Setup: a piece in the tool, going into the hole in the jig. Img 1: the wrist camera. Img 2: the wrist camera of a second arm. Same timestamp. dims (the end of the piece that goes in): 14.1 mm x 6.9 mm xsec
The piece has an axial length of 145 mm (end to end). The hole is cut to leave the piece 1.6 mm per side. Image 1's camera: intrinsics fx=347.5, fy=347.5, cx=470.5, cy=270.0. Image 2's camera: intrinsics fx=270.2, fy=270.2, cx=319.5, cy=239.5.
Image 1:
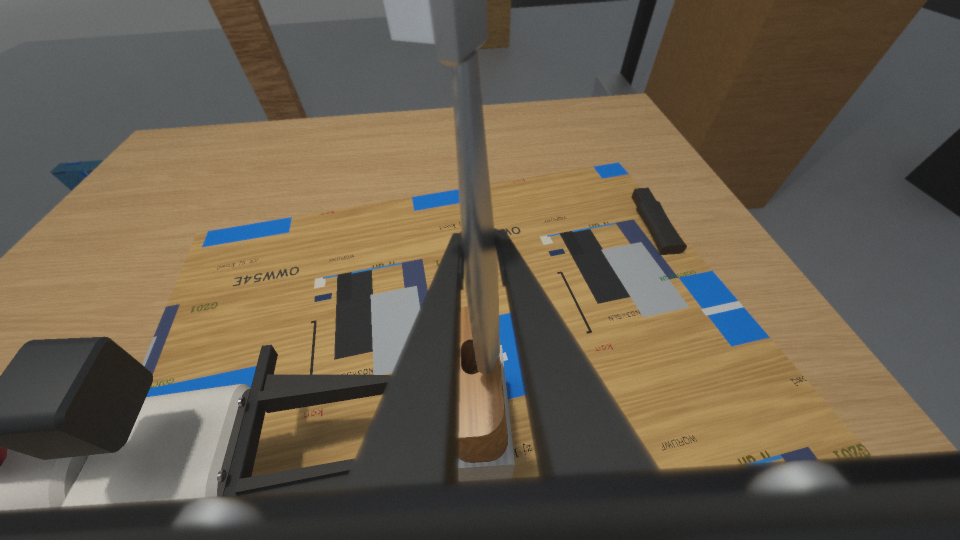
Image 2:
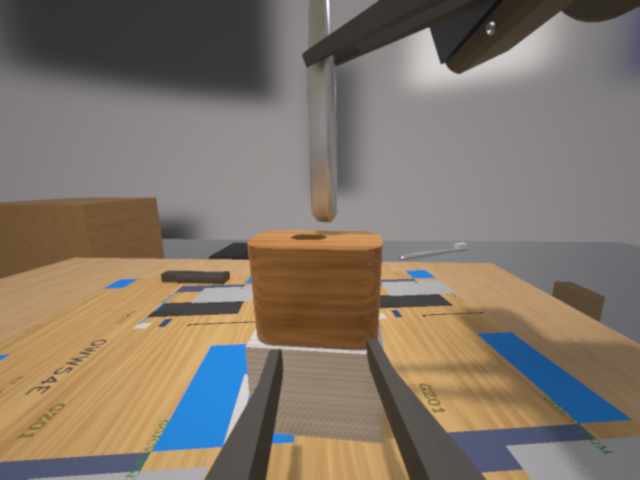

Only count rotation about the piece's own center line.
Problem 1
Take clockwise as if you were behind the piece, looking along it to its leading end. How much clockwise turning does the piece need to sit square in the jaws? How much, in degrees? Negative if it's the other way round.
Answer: -29
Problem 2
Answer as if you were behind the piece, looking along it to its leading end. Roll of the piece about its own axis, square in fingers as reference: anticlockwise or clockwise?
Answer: clockwise
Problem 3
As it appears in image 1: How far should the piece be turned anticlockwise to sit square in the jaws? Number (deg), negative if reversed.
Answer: +29
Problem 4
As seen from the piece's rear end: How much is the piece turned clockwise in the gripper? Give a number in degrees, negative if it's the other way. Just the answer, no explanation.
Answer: +29
